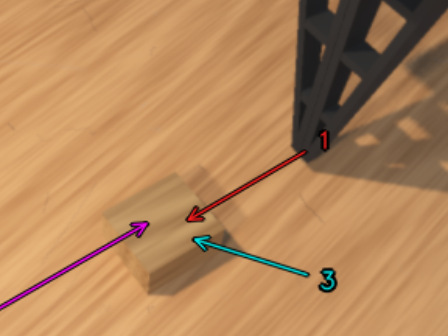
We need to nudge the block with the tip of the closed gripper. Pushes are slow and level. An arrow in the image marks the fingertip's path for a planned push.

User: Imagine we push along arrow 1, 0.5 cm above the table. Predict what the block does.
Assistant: It slides along with almost no turn.
